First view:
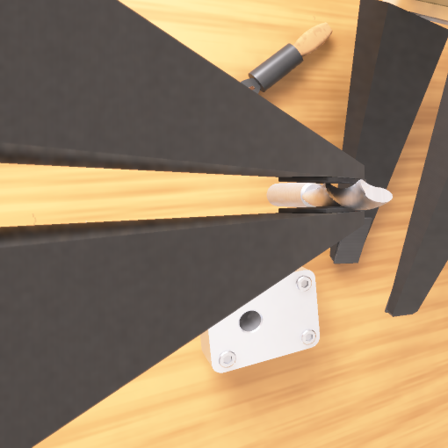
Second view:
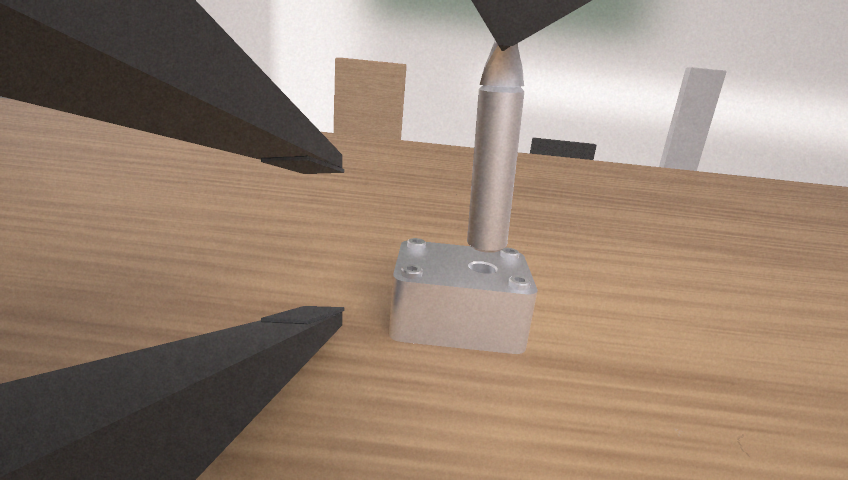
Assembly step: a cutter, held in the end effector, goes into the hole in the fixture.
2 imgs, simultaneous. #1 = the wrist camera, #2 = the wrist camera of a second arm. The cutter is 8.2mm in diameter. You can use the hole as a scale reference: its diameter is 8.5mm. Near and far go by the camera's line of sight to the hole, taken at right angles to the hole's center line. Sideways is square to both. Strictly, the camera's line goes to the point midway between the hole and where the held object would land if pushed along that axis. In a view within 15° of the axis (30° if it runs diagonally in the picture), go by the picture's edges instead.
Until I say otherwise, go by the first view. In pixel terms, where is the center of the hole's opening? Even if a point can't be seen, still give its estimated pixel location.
(250, 321)

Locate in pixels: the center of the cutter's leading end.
(277, 194)

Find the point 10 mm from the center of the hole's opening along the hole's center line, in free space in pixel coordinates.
(257, 327)

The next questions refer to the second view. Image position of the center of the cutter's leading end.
(486, 245)

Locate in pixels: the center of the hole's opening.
(482, 267)

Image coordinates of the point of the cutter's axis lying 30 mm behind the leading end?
(501, 93)

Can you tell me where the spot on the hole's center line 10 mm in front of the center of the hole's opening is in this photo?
(487, 238)

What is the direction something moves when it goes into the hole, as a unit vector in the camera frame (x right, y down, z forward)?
[-0.09, 0.93, 0.35]

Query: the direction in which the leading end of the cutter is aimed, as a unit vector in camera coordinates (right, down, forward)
[-0.04, 0.92, 0.39]

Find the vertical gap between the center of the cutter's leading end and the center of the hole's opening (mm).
27.3 mm

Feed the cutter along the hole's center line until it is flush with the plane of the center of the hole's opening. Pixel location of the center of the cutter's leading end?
(469, 358)

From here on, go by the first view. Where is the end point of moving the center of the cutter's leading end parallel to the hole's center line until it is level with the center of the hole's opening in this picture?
(256, 191)

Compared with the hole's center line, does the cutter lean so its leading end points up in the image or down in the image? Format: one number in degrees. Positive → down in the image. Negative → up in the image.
4

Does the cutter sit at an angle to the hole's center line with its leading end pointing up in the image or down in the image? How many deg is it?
Down, 4°

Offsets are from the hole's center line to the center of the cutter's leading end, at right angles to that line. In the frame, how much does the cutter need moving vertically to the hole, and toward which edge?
45.3 mm, toward the bottom edge

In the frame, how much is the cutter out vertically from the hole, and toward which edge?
45.3 mm, toward the top edge

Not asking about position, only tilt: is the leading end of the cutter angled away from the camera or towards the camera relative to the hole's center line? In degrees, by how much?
Towards, 1°

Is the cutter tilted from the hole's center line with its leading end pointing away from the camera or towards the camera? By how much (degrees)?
Towards, 1°
